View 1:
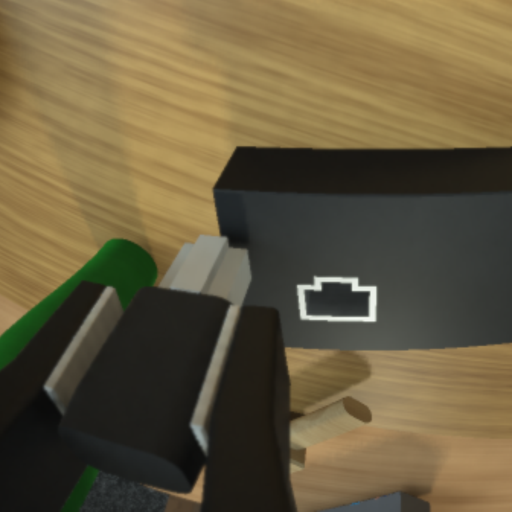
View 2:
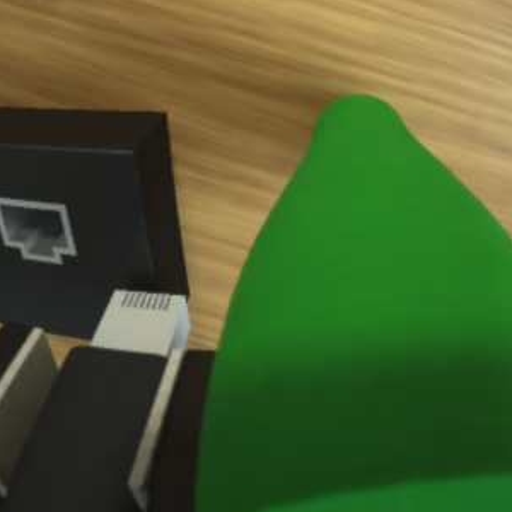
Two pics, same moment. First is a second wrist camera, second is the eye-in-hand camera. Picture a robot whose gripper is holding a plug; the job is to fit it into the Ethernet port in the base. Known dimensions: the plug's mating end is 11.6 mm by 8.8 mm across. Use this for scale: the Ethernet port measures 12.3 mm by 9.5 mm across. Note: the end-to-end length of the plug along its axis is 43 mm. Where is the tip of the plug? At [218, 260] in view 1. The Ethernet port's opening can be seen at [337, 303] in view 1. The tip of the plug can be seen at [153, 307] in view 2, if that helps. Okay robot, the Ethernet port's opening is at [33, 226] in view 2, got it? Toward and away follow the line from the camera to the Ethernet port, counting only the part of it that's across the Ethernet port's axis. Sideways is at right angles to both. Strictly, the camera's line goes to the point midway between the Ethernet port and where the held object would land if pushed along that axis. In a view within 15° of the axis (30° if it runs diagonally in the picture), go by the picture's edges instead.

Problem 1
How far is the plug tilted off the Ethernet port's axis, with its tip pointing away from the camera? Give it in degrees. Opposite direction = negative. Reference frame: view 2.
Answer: -0.4
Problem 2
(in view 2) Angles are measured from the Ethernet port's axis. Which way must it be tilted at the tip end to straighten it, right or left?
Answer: right
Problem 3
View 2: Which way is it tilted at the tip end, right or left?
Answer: left
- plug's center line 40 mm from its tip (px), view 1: [130, 446]
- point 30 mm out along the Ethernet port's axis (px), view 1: [326, 437]
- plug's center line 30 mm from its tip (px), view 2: [100, 459]
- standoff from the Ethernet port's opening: 2.8 mm
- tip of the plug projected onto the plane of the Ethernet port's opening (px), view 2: [157, 297]
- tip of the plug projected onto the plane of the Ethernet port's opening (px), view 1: [222, 250]
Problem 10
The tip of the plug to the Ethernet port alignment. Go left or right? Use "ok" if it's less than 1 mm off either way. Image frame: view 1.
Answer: right
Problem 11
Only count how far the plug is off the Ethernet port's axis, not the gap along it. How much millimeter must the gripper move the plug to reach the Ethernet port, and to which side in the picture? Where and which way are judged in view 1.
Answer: 23.0 mm to the right
